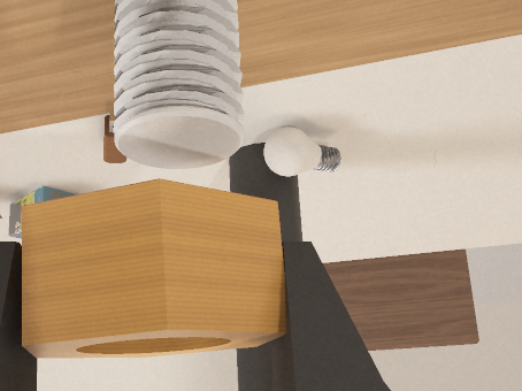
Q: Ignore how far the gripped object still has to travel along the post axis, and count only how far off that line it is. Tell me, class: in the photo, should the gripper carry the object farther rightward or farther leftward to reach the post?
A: It should carry it farther rightward.
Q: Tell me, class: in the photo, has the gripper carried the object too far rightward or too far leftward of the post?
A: It has carried it too far leftward.
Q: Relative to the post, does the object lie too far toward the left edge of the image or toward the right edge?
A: It lies too far toward the left edge.
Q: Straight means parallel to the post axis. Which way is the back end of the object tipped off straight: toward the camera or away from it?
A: The back end is tipped away from the camera.
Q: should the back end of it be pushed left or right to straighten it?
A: left
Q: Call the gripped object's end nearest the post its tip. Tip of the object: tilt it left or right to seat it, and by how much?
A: Right by 2°
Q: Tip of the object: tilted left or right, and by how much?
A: Left by 2°
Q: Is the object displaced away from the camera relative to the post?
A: No
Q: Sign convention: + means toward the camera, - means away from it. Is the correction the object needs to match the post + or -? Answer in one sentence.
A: The correction is -.
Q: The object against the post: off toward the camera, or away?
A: toward the camera
